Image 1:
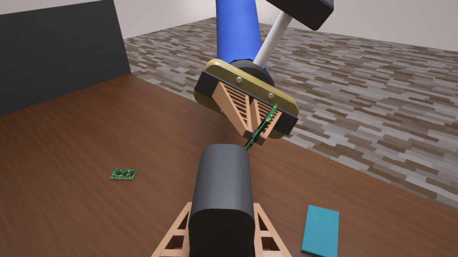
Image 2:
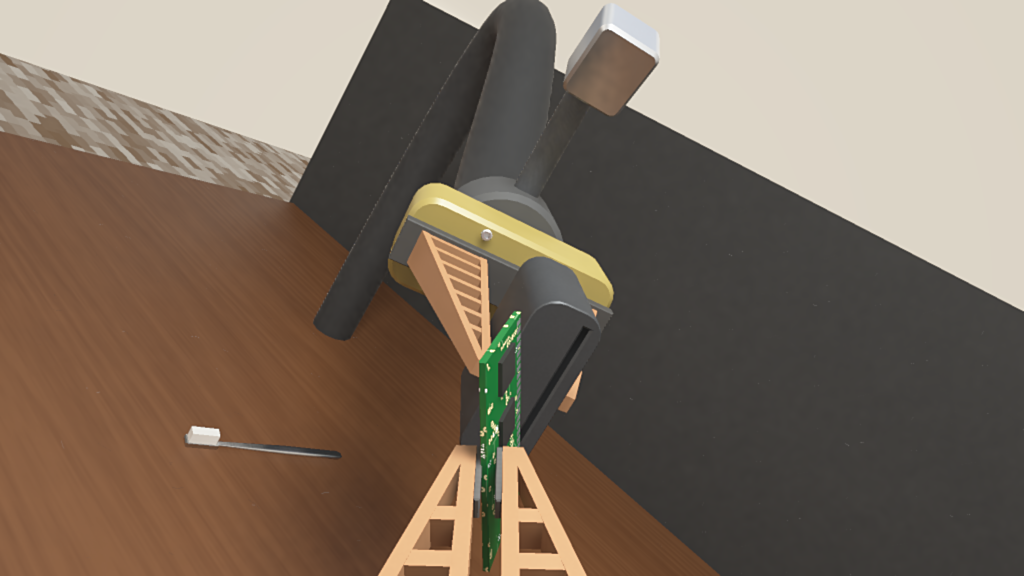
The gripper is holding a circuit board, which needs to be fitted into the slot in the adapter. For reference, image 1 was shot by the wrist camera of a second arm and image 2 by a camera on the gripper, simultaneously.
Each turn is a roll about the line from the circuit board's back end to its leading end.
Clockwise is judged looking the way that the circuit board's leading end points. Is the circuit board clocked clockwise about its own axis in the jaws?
No
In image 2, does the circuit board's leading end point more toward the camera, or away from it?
Away
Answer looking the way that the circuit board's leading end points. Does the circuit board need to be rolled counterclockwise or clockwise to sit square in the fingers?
Clockwise
